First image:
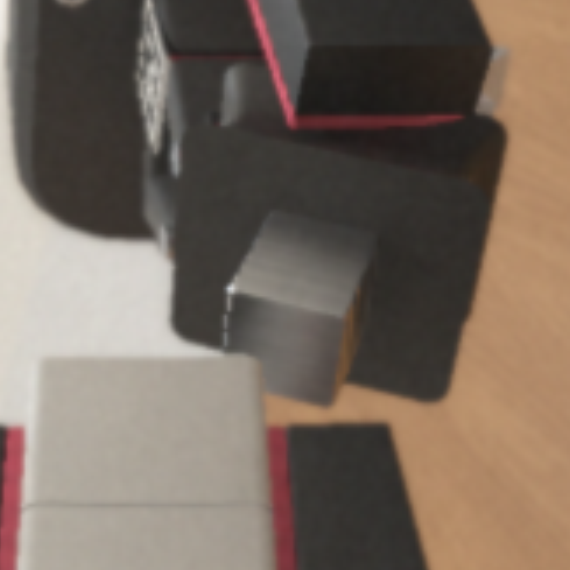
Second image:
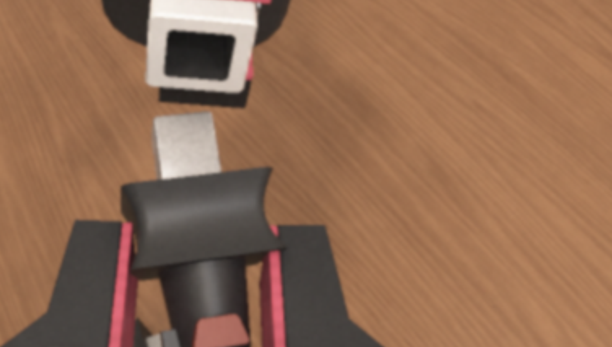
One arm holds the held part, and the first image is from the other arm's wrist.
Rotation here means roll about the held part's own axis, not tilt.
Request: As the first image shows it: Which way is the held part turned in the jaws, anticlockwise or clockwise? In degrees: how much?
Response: Anticlockwise, 6.3°
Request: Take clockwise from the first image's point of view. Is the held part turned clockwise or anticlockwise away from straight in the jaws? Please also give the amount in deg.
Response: Anticlockwise, 6.3°
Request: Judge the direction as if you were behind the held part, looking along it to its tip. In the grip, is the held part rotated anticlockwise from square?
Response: No
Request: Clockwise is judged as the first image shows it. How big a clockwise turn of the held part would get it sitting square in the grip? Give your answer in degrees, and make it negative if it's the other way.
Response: 6.3
